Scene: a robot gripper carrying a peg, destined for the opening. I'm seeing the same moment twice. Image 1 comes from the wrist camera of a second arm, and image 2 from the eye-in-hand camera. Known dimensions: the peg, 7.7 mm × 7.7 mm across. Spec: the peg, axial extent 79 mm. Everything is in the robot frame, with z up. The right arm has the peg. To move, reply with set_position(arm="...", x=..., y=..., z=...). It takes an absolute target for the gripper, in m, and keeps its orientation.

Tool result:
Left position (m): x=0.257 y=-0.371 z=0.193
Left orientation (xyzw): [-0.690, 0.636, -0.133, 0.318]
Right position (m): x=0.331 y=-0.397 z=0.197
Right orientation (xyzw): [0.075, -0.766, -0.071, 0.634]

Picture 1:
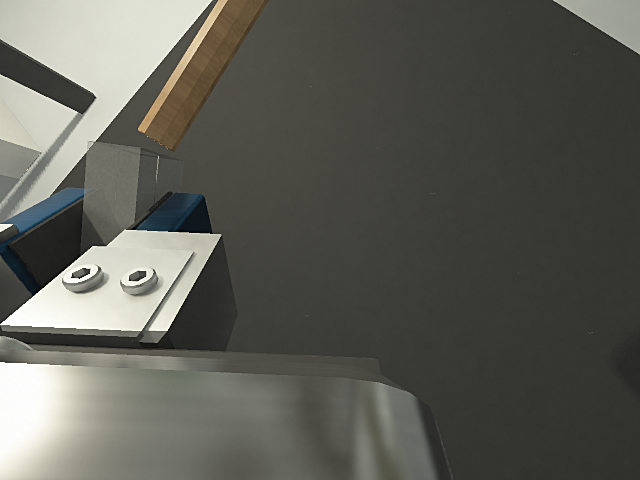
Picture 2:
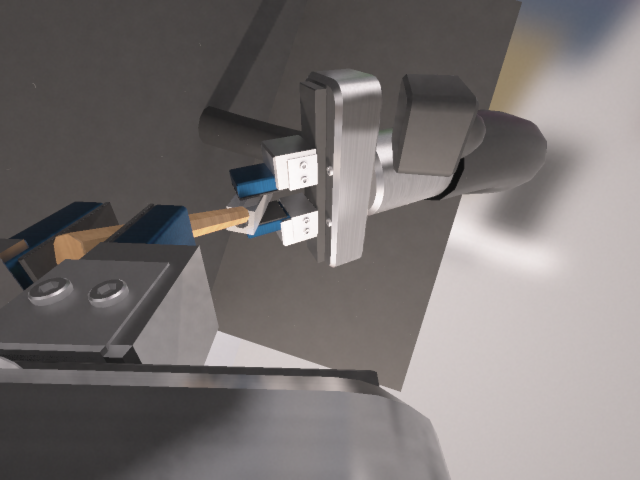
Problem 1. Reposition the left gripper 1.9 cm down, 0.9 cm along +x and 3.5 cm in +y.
set_position(arm="left", x=0.266, y=-0.336, z=0.174)
